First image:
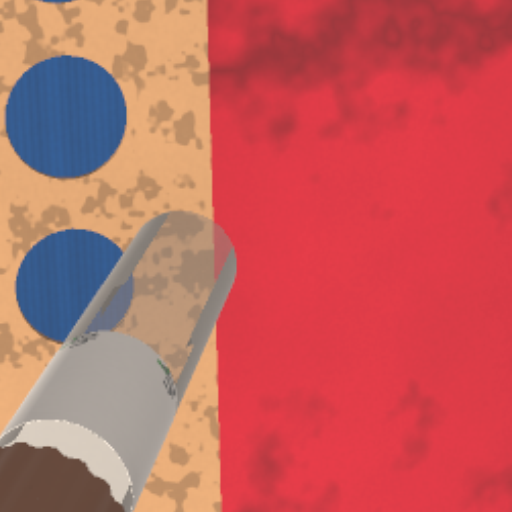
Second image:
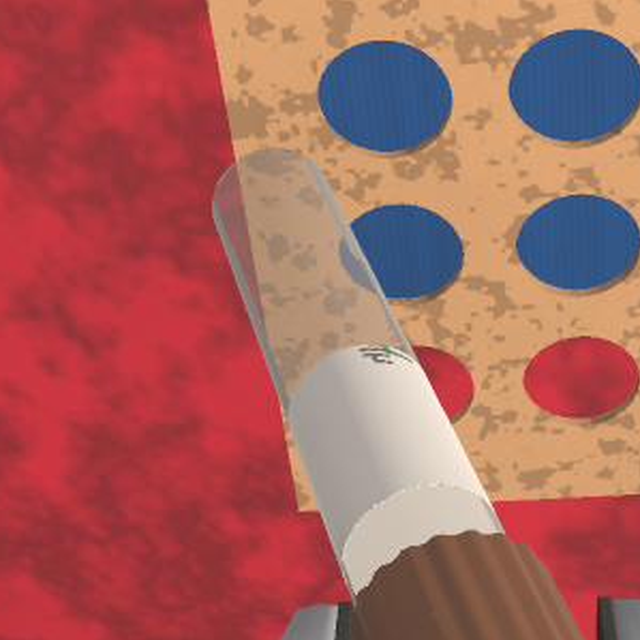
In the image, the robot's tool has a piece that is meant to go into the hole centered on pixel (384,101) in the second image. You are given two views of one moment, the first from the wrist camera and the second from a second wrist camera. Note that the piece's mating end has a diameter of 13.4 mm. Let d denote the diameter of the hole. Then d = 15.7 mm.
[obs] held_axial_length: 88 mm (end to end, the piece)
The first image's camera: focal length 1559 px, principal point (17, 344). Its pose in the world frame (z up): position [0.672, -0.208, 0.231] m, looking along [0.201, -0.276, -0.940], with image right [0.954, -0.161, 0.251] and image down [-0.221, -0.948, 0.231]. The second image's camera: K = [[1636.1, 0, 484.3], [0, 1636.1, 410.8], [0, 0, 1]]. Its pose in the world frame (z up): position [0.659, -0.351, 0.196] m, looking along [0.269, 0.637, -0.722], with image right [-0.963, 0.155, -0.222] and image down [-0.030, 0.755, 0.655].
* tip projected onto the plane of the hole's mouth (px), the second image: (277, 145)
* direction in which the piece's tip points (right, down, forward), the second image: [-0.30, -0.54, 0.79]
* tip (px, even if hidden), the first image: (183, 260)
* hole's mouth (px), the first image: (75, 287)
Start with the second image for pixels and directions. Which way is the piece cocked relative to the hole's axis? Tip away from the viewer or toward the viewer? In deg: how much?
9.1° away
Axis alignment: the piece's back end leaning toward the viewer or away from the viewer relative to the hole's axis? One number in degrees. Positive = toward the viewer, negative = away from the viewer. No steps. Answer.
9.1
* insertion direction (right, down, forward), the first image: [-0.01, -0.25, 0.97]
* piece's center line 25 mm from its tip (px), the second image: (317, 308)
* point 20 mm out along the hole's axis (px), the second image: (379, 198)
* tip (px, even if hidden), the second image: (269, 199)
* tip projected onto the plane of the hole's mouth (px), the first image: (173, 243)
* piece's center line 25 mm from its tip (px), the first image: (145, 330)
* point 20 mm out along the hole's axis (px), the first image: (83, 324)
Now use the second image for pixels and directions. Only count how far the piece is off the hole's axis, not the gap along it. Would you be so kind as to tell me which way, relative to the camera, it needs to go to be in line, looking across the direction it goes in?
Toward the camera
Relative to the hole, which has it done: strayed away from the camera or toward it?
away
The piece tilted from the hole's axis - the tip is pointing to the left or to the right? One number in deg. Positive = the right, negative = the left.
-15.0
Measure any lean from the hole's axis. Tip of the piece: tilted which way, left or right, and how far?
15.0° to the left
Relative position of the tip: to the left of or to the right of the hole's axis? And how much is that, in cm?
1.2 cm left
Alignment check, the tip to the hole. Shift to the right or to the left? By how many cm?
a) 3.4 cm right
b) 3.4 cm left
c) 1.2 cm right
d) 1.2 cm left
c
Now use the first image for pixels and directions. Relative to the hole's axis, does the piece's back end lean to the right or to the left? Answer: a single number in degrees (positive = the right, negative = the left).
-16.1
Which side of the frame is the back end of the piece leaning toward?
Left
